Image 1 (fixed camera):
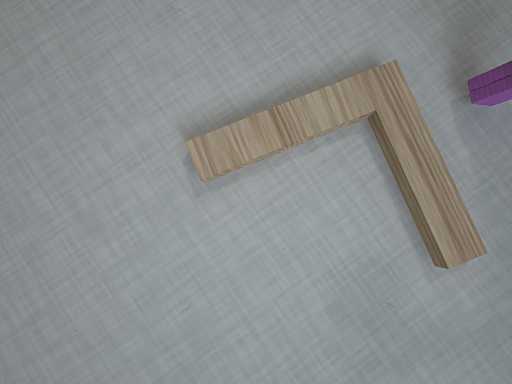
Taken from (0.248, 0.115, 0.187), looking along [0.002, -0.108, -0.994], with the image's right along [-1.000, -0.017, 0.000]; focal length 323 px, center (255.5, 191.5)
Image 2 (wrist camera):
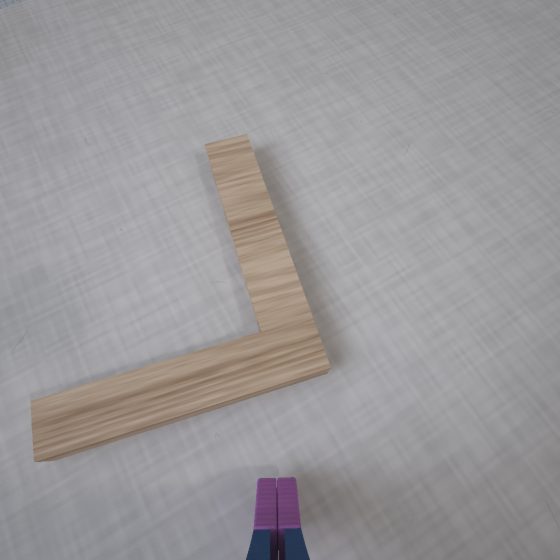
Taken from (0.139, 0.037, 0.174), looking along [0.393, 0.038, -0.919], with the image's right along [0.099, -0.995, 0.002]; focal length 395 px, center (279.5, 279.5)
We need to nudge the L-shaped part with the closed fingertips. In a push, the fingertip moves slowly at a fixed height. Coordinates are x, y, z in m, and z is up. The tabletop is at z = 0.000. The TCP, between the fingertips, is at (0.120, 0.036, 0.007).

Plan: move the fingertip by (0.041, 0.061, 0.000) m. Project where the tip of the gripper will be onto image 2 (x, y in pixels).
(140, 374)

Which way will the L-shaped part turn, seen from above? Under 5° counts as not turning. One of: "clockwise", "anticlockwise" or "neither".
clockwise

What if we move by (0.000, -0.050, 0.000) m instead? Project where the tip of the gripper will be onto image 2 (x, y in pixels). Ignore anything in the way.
(414, 519)

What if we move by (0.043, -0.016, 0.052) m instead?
(348, 366)
